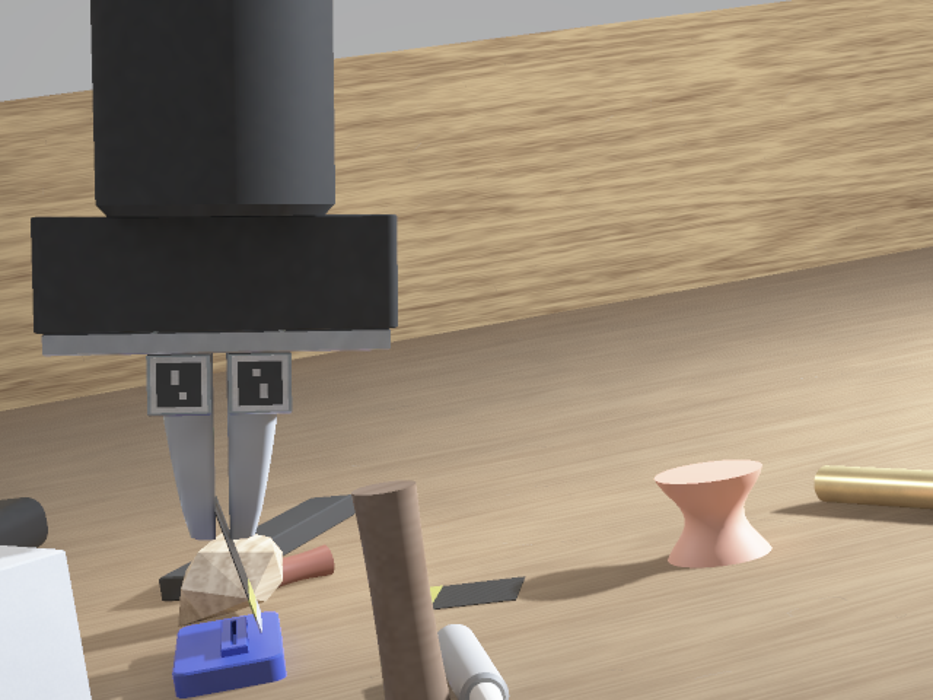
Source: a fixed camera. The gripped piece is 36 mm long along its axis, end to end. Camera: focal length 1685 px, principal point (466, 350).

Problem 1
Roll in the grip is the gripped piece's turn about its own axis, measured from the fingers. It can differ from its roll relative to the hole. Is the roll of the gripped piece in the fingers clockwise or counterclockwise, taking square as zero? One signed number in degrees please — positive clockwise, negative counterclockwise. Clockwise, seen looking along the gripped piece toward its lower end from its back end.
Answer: 0.0

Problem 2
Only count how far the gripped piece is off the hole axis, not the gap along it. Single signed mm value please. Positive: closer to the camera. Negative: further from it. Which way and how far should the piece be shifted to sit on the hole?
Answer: 4.5

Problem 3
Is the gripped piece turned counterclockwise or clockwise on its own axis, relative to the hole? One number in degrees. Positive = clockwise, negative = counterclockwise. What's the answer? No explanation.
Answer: 0.0

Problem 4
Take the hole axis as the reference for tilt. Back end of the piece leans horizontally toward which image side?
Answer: Left

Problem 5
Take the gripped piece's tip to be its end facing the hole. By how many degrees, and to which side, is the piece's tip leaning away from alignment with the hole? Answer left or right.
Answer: 11.0 degrees, right

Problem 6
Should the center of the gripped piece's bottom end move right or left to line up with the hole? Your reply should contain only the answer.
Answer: Left

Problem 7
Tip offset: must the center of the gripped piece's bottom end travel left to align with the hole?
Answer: Yes

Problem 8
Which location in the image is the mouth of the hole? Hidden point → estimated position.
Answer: (233, 632)

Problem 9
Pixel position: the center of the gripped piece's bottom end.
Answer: (260, 622)

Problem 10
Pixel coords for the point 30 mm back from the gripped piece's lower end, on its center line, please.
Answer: (222, 523)

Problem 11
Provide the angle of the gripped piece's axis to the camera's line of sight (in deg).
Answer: 77.2°

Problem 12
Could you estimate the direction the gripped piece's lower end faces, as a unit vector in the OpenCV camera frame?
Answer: [0.33, 0.94, 0.12]

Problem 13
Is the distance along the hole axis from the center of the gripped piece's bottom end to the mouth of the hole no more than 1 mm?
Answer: Yes

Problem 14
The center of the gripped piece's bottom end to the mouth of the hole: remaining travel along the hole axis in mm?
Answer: 0.2 mm

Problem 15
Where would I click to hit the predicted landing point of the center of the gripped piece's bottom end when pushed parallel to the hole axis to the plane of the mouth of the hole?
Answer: (260, 623)

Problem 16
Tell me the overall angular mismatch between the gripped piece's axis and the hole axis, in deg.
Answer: 11.0°
